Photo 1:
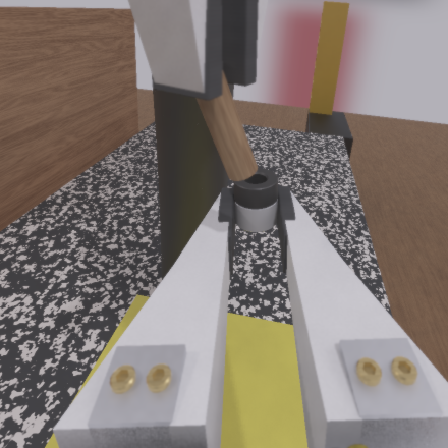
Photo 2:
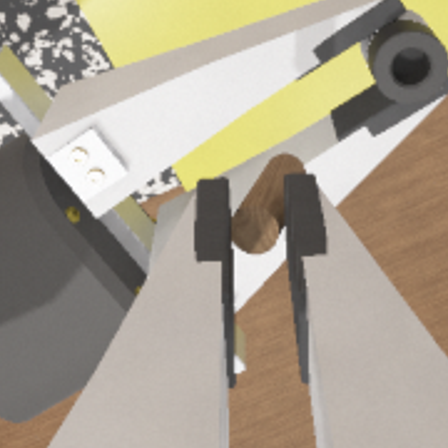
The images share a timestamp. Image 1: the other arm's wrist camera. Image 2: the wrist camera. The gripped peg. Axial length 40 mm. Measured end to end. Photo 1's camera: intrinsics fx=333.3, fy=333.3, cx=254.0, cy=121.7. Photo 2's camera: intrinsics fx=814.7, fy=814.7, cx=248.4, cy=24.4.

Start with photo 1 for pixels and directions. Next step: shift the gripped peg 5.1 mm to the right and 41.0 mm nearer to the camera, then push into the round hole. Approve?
No. That move goes the wrong way. Tilt the gripped peg's tail end 17° to the right and 5° further from the camera, pivoting on its tip. Shift the gripped peg 5.1 mm to the right and 41.0 mm further from the camera. Then guide it straight in.
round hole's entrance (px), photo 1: [255, 177]
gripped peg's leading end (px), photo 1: [242, 171]
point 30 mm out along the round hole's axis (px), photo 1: [254, 119]
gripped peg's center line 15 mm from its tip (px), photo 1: [228, 134]
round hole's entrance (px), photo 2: [411, 68]
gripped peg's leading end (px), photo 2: [285, 173]
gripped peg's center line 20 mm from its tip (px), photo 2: [271, 198]
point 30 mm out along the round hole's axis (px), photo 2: [438, 111]
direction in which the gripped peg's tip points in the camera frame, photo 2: [0.21, -0.12, 0.97]
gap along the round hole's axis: 24.9 mm
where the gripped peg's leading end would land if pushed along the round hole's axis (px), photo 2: [279, 131]
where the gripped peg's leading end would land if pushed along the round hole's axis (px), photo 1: [244, 231]
